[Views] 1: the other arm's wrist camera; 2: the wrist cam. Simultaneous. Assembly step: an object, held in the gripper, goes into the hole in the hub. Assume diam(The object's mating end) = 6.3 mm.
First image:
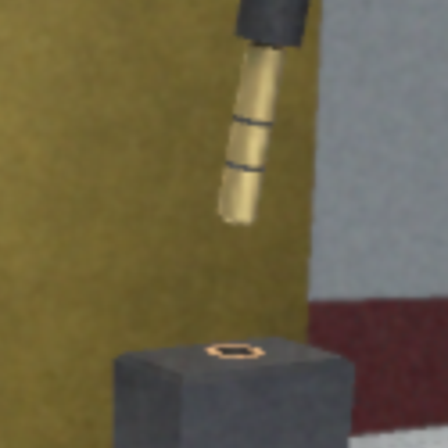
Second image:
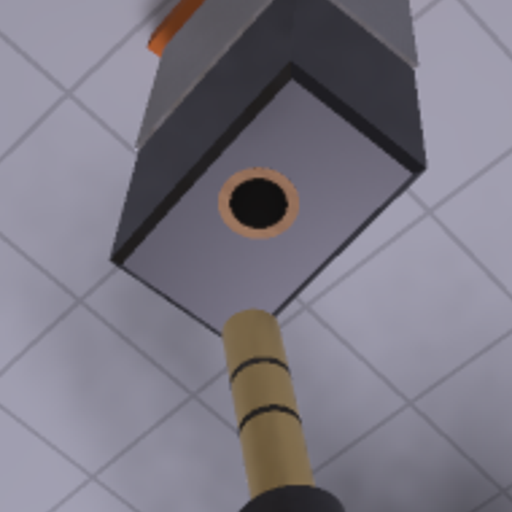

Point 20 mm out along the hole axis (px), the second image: (250, 287)
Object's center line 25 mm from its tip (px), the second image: (282, 488)
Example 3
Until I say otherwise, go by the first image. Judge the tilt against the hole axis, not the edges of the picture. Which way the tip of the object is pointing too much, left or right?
It points too much to the left.
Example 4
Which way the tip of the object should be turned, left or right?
It should be turned to the right.
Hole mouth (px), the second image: (258, 203)
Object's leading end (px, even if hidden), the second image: (249, 326)
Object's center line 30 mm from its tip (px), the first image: (267, 41)
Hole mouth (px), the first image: (235, 351)
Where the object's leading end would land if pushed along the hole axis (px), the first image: (230, 355)
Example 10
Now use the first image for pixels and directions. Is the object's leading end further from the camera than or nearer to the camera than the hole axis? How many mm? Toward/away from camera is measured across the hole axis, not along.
Nearer, 3 mm
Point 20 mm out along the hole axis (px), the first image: (239, 234)
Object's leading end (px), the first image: (235, 220)
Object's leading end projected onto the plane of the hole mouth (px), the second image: (258, 228)
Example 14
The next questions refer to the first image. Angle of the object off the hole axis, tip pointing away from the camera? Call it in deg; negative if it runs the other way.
+8
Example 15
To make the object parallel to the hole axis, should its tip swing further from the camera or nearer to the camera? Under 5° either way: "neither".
Nearer
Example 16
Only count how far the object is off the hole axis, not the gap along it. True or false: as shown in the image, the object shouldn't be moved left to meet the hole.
True
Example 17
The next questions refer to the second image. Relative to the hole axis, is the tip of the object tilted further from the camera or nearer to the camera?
Nearer
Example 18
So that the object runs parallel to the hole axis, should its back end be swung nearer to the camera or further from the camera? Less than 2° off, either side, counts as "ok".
Nearer
